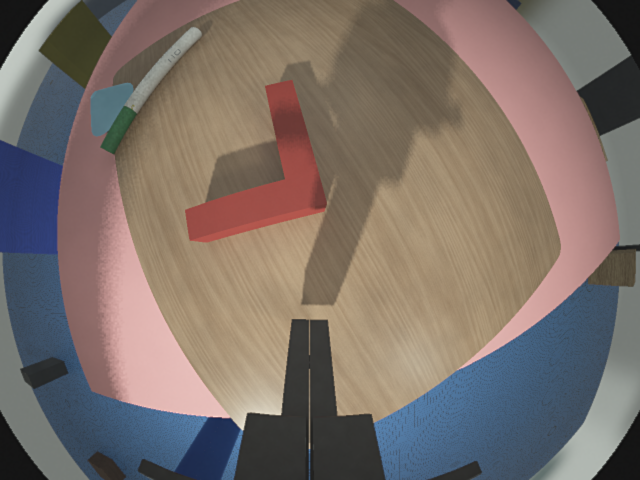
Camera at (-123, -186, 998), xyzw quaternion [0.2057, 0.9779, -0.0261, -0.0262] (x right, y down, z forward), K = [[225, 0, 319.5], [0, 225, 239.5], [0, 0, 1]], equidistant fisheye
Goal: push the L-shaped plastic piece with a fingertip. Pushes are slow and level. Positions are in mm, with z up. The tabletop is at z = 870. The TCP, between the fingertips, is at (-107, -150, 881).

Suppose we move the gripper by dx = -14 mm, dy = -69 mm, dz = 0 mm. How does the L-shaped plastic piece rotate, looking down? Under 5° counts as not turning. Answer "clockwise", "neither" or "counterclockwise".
neither

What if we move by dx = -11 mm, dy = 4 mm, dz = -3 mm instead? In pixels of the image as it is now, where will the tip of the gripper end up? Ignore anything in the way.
(330, 324)
